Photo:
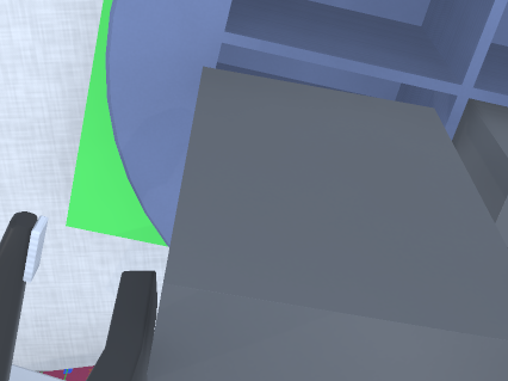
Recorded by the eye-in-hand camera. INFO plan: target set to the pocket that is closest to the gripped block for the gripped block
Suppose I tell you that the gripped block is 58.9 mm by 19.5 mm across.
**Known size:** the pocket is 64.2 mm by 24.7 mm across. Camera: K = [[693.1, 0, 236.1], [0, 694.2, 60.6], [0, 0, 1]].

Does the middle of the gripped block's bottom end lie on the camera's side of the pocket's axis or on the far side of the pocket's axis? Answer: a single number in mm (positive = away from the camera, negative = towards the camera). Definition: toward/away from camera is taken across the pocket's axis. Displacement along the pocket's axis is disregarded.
-3.0

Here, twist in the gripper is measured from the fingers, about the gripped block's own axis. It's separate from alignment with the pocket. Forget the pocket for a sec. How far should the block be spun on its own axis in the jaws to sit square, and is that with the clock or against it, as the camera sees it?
10 degrees against the clock

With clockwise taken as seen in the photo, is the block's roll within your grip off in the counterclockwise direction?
No

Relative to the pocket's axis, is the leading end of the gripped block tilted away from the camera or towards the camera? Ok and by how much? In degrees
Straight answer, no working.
0°

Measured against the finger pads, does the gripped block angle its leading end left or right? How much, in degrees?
Right, 2°

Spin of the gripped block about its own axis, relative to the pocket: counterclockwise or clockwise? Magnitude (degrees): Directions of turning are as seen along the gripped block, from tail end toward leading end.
Counterclockwise, 3°

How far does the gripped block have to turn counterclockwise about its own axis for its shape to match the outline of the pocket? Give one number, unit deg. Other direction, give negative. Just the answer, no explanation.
-3

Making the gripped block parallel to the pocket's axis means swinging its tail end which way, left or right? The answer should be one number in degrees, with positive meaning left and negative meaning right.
-1

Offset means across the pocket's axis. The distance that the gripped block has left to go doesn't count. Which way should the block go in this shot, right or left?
It should go right.

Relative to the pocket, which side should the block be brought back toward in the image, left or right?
Right

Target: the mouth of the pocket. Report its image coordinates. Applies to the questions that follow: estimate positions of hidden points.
(328, 110)

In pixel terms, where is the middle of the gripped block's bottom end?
(310, 121)

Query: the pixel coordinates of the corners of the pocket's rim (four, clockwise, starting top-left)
(221, 42), (457, 95), (426, 173), (201, 125)

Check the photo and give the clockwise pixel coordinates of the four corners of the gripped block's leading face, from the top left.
(202, 66), (434, 108), (412, 173), (190, 134)

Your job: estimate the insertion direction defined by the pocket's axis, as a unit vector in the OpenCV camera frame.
[0.02, -0.38, 0.93]

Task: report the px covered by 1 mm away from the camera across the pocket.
3.3

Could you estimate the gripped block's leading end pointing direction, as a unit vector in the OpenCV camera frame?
[0.03, -0.39, 0.92]

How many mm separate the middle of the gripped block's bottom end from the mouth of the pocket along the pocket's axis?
9.9 mm

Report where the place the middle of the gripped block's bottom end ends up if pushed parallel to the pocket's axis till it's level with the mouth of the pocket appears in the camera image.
(307, 104)

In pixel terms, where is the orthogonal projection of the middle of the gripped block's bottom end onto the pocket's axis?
(332, 128)

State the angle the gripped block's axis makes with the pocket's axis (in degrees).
1°
